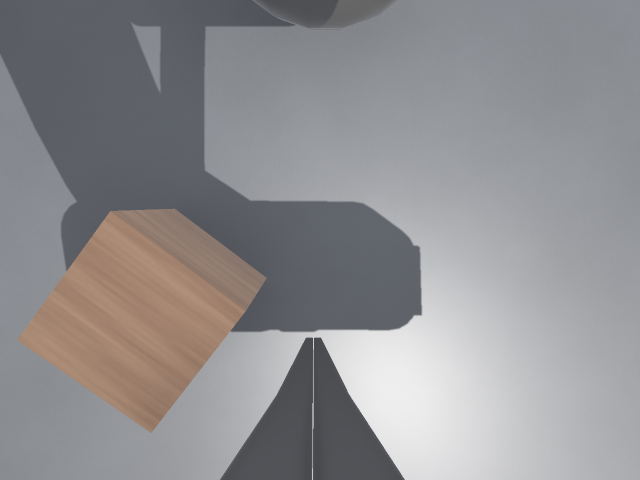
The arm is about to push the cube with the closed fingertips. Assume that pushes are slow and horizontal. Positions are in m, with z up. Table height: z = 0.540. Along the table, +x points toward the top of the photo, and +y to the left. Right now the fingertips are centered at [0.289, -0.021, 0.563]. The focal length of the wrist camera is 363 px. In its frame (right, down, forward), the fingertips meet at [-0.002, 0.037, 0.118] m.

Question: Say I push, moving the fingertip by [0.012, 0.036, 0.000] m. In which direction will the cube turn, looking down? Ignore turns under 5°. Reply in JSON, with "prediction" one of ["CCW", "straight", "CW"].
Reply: {"prediction": "straight"}

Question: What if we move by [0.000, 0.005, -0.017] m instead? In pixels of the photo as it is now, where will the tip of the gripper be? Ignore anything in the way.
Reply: [299, 333]

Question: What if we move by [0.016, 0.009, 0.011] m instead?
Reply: [280, 315]
